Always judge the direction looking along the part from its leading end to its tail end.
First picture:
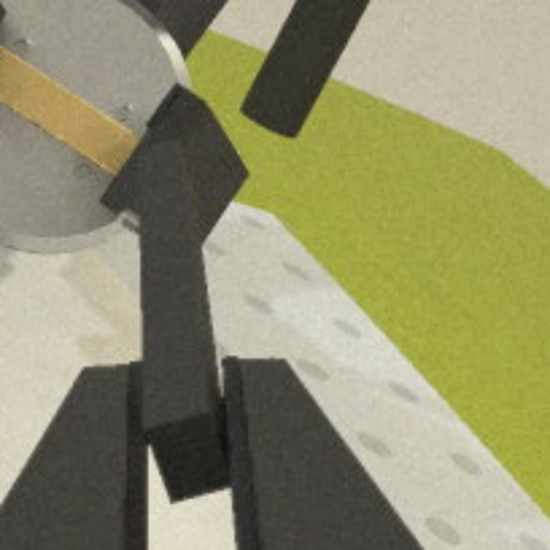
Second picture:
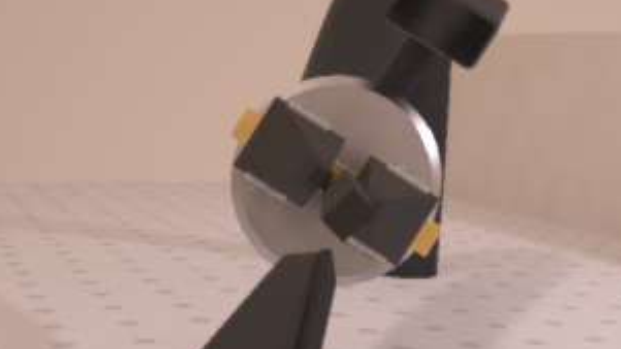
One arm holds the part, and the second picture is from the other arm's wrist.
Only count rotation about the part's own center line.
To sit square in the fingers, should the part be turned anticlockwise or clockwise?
Anticlockwise
